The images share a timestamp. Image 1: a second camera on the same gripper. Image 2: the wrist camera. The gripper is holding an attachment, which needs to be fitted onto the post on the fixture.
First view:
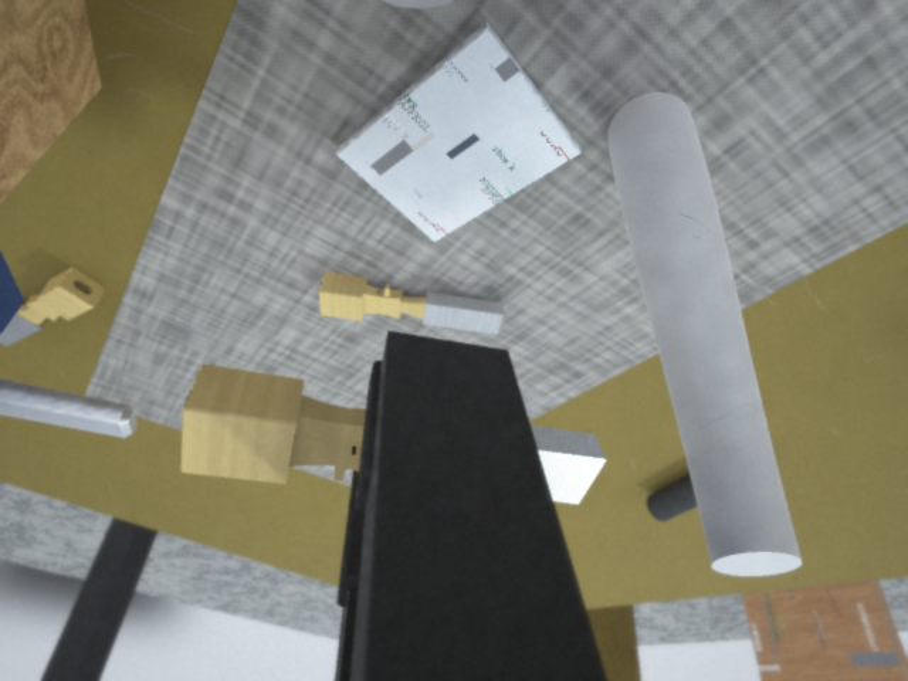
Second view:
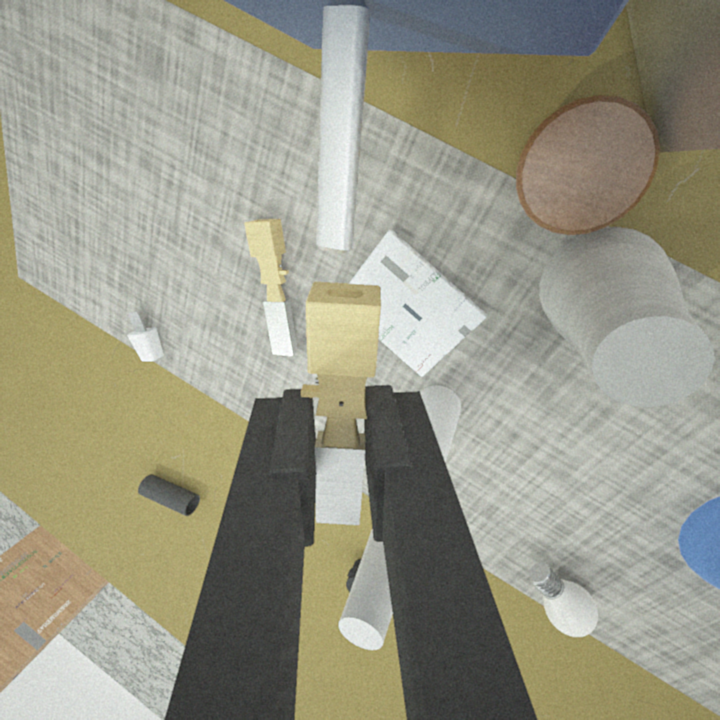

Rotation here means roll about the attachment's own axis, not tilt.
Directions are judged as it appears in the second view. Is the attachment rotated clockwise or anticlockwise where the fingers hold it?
Clockwise
